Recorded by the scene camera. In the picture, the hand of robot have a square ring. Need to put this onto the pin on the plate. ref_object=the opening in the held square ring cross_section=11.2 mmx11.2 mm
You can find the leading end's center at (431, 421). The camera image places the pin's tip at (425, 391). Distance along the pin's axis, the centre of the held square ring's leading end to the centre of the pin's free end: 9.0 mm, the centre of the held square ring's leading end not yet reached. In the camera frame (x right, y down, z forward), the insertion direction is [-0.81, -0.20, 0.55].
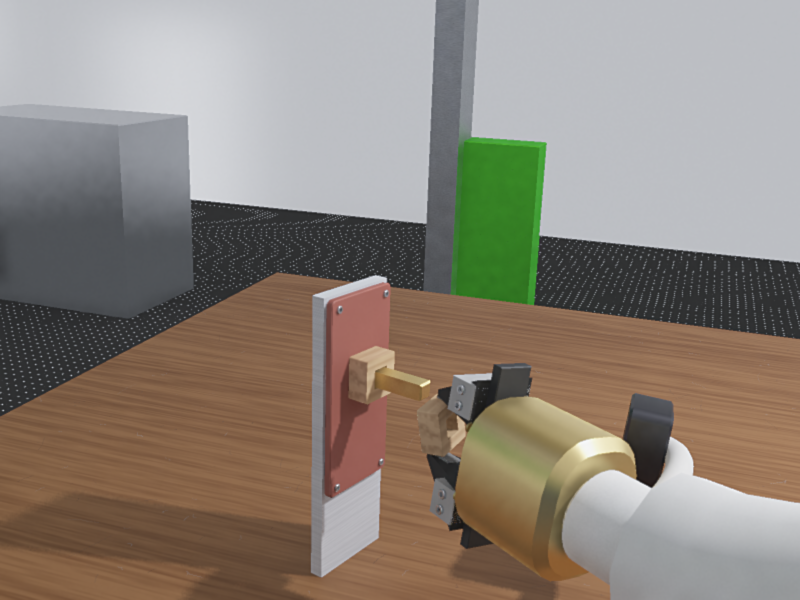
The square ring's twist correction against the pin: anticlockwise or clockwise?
The twist correction is clockwise.
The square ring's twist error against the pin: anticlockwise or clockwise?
The twist error is anticlockwise.
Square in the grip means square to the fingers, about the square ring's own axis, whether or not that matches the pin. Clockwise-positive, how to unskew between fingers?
+15°
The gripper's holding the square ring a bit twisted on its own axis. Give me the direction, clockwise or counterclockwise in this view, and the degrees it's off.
Counterclockwise, 15°
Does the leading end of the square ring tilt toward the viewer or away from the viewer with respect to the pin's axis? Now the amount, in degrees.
0°
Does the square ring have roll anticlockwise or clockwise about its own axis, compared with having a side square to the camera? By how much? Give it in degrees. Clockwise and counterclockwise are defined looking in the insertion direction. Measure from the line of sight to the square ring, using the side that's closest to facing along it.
30° anticlockwise
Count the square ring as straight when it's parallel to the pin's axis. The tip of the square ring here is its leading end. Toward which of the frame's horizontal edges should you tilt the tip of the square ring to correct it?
Toward the top edge
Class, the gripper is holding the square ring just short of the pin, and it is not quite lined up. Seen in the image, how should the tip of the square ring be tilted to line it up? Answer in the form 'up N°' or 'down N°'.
up 8°
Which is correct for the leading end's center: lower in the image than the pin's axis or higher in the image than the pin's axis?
lower
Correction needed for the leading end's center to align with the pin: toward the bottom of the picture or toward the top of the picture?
up
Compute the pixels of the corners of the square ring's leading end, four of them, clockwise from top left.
(416, 410), (440, 390), (444, 432), (421, 453)
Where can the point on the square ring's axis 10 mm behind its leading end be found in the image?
(447, 424)
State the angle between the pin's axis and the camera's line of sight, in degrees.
59
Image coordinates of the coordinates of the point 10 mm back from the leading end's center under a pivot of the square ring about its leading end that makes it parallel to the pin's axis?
(446, 427)
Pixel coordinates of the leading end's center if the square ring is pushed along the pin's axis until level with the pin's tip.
(416, 417)
